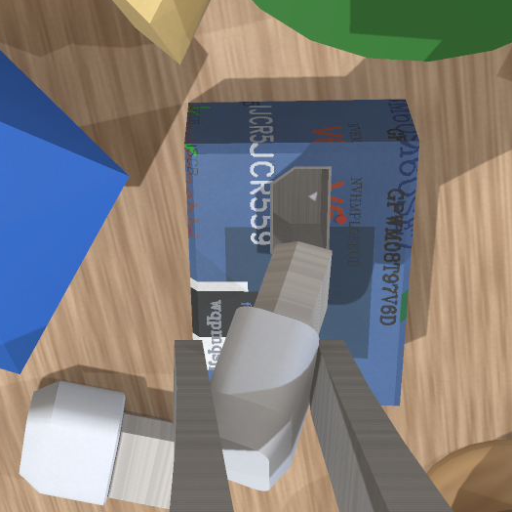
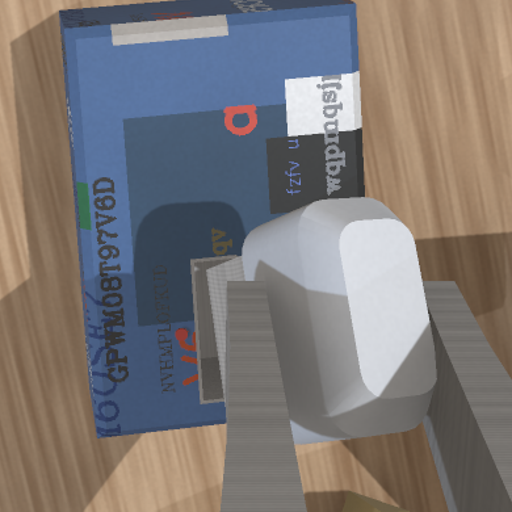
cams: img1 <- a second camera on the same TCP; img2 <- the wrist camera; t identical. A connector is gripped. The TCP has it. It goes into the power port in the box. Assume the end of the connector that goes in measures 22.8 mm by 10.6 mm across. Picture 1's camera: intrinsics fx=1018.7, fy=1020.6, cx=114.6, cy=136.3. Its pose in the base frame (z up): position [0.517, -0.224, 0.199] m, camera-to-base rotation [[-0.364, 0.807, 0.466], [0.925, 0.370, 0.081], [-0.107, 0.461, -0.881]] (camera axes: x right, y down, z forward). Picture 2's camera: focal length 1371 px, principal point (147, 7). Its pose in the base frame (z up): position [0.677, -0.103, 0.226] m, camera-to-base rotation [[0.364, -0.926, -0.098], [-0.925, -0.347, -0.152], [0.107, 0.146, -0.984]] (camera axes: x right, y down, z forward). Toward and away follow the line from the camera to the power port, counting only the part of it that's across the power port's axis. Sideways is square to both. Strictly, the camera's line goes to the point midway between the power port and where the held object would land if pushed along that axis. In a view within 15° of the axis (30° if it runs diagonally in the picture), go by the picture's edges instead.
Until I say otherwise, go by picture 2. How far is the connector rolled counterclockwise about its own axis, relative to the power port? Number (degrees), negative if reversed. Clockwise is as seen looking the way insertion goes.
-4
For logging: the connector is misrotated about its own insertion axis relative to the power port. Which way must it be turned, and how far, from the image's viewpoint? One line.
counterclockwise 4 degrees
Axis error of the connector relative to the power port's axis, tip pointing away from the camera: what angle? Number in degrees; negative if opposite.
20
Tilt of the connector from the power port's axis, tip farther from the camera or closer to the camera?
Farther
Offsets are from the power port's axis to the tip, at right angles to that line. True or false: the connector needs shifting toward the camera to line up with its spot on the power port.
False
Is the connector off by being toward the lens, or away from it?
Toward the lens, 3 mm.
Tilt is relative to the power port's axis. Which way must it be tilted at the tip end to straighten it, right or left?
right
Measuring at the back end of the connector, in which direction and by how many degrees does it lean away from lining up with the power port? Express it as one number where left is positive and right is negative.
-27°
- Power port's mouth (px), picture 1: (300, 218)
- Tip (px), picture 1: (302, 271)
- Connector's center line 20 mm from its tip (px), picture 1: (271, 364)
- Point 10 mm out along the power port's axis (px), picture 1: (302, 246)
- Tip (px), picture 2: (248, 344)
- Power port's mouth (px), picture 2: (232, 328)
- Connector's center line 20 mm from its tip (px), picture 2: (313, 326)
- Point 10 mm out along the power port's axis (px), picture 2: (243, 353)
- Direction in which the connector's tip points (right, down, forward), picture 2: [-0.38, 0.33, 0.86]
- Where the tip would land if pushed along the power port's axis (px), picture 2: (232, 309)
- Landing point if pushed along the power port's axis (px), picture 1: (298, 231)
